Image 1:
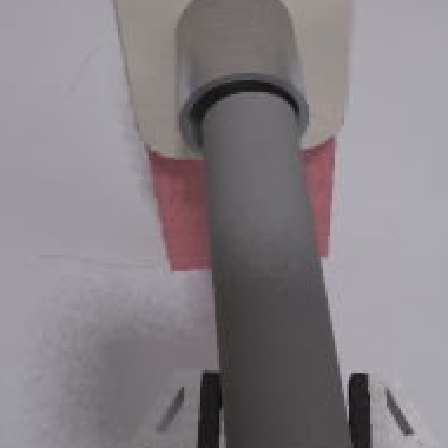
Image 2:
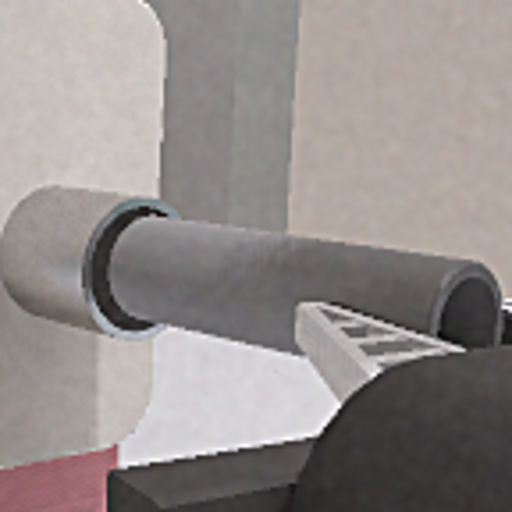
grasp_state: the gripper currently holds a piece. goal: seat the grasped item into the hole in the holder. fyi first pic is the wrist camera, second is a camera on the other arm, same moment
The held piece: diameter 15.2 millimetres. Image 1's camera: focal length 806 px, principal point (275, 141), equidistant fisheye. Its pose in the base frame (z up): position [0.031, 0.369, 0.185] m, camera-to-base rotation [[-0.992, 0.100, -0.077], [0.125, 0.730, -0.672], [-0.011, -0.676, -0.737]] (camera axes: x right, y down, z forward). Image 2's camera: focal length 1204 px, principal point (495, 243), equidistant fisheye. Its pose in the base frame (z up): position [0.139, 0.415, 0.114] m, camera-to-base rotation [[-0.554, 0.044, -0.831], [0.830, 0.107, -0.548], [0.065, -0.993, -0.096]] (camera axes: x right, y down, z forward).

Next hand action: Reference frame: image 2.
It's lined up and straight, so slide it straight in.
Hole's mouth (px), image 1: (244, 121)
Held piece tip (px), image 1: (249, 125)
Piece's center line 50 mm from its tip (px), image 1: (285, 418)
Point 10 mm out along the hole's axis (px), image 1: (249, 168)
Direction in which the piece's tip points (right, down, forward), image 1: [-0.11, -0.73, 0.68]
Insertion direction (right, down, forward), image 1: [-0.11, -0.73, 0.67]
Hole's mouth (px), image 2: (140, 269)
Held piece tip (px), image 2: (150, 267)
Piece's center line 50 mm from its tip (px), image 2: (417, 317)
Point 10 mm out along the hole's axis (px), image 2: (184, 278)
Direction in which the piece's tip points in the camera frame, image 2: [-0.82, -0.10, 0.56]
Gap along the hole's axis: 1.4 mm
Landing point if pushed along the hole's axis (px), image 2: (144, 266)
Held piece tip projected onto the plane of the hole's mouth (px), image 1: (248, 119)

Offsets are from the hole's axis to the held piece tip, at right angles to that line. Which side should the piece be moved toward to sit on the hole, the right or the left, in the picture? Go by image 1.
left
